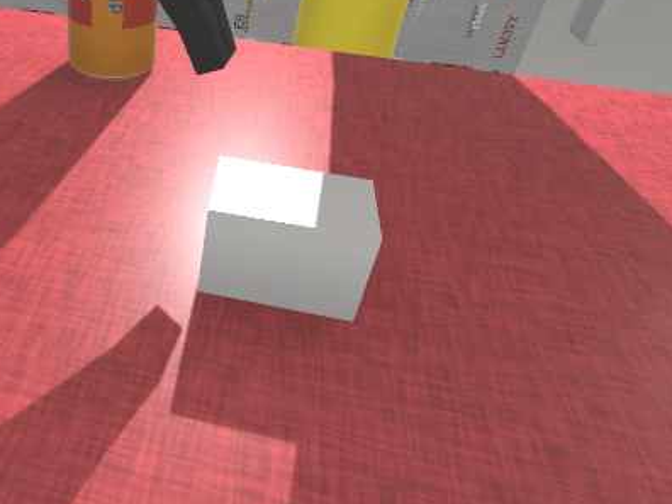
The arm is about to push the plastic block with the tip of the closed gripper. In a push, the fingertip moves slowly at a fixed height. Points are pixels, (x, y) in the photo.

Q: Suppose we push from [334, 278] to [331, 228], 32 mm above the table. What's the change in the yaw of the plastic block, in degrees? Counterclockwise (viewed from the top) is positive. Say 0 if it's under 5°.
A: 25
